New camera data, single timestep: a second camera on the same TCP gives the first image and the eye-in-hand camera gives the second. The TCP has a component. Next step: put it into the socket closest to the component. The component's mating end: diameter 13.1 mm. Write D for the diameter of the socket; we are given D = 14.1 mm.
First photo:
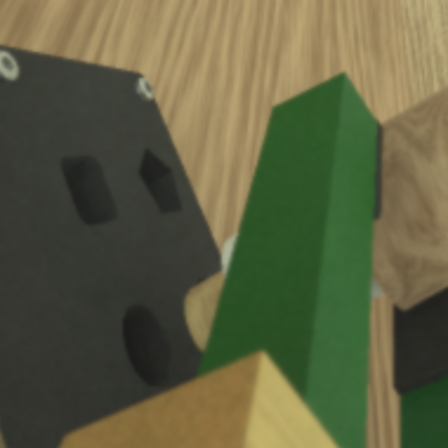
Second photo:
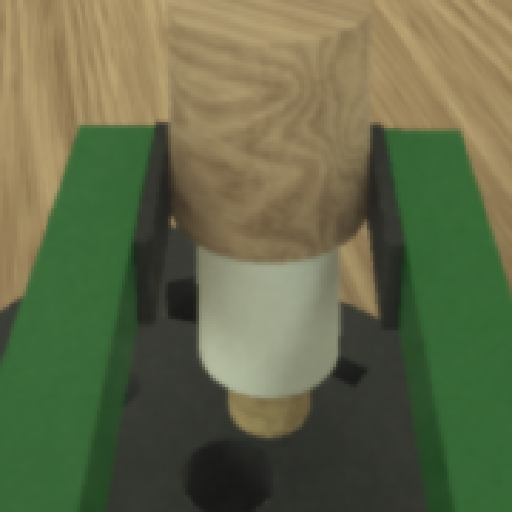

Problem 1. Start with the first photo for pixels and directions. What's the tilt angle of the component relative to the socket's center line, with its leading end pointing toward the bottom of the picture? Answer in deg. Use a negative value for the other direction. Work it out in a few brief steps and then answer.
Leading end at [203, 323]
50 mm back along its center line: [435, 189]
If it were straight, that would be at [435, 189]
The difference has a component of 0.0 px toward the top of the picture
At about 5.71 px/mm, that's 0.0 / 5.71 = 0.0 mm
Its back end leans asin(0.0 / 50) = 0° that way
So: 0
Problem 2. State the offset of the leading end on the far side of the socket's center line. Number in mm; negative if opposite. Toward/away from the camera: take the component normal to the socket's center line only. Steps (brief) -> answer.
The first photo: leading end at [203, 323], socket at [148, 344]
The second photo: leading end at [269, 405], socket at [229, 475]
Let g be the gap along the axis, d the offset away from the first photo's camera, and s the offset downward in the first photo
s ≈ 1.6 mm
In the first photo it looks 10.0 mm out along the axis: 0.88 g + 0.47 d = 10.0
In the second photo it looks 6.5 mm across the axis (right is positive): 0.6 d + 0.8 s = 6.5
Solving: g = 6.7 mm, d = 8.7 mm
So: 8.7
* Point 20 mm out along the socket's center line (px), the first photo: [245, 288]
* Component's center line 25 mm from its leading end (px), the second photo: [269, 263]
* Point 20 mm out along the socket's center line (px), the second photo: [228, 359]
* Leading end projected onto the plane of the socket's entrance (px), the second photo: [269, 442]
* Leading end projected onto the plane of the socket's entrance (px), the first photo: [173, 341]
